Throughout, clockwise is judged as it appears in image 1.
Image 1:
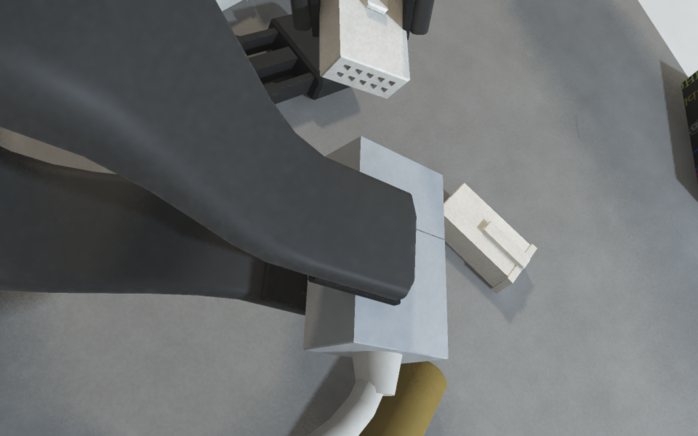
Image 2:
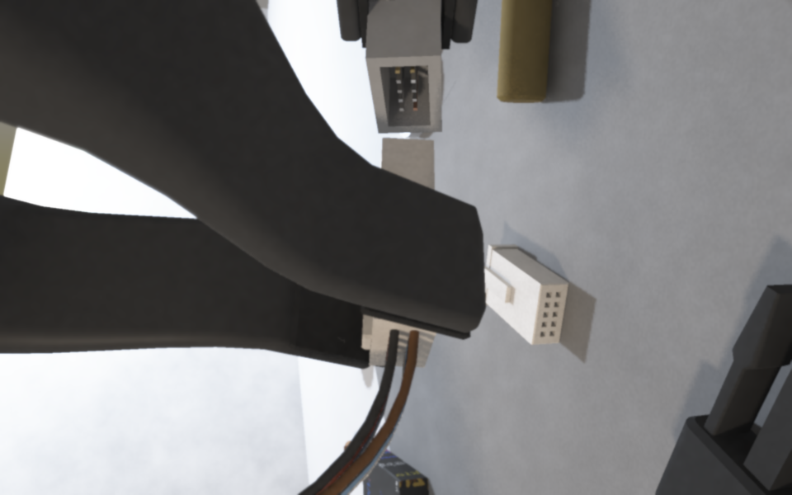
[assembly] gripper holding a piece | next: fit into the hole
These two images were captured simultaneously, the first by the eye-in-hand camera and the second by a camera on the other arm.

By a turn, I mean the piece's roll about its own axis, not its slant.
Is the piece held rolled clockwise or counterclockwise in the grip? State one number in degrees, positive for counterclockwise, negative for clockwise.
-32
